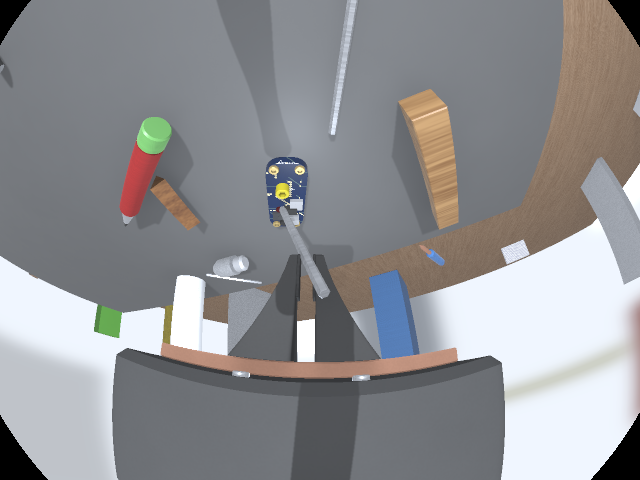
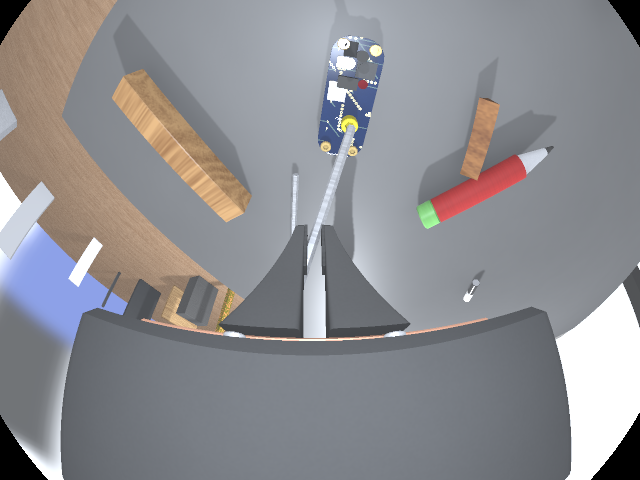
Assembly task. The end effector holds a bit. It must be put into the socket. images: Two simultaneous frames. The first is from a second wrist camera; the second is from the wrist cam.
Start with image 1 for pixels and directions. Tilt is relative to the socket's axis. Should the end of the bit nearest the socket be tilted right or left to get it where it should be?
right

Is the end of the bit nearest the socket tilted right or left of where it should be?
left

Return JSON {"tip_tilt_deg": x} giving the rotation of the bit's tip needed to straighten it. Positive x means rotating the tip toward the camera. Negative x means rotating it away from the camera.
{"tip_tilt_deg": 32}

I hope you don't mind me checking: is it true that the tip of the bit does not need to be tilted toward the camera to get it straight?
No

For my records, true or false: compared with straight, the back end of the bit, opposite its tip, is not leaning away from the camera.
True

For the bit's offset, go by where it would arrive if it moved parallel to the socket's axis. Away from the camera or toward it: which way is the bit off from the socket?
away
